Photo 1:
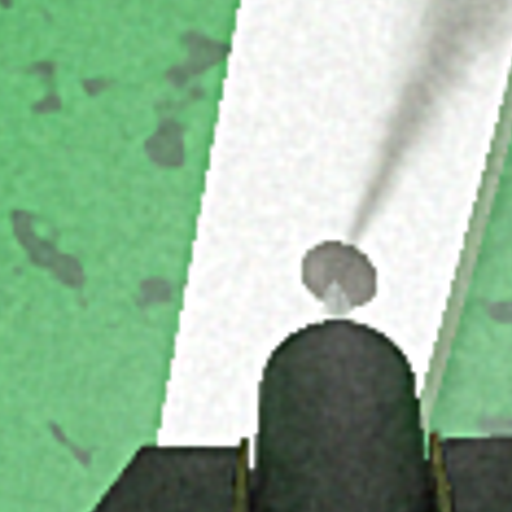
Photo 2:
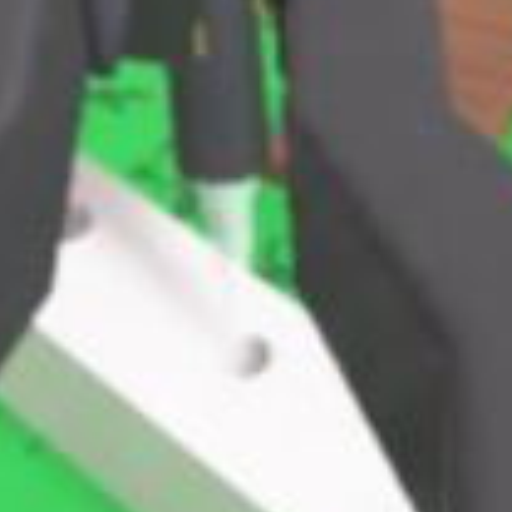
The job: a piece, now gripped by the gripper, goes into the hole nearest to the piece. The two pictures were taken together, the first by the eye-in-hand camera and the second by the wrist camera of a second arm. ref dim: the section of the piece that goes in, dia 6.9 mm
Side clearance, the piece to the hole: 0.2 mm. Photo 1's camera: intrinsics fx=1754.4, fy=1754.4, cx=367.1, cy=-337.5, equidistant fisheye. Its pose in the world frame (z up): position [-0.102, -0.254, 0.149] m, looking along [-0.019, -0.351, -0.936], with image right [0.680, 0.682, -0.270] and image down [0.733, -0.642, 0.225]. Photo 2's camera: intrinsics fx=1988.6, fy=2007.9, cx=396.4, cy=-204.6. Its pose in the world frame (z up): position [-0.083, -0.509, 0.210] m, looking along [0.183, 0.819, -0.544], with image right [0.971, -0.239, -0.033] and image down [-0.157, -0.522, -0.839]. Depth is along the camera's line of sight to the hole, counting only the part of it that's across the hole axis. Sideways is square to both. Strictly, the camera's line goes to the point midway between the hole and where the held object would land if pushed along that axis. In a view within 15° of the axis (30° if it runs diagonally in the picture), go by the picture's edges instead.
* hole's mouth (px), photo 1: (339, 275)
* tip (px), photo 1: (334, 290)
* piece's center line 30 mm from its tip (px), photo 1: (339, 438)
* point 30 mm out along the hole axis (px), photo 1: (224, 483)
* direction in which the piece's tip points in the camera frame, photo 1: [-0.03, -0.01, 1.00]
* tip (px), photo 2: (240, 333)
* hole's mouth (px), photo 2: (243, 356)
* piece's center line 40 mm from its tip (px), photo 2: (208, 13)
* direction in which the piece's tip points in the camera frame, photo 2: [0.08, 0.98, 0.20]
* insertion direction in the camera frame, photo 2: [0.03, 0.84, 0.54]
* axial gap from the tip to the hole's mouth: 3.1 mm
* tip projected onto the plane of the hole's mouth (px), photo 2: (242, 351)
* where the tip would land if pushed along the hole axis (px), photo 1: (345, 271)
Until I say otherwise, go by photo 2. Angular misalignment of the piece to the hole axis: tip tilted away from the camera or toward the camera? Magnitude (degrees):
toward, 22°
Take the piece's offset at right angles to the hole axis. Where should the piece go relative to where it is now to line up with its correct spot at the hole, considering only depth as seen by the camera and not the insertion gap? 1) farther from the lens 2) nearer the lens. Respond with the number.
2
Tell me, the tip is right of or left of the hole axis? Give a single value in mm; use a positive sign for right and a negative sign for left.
-0.1
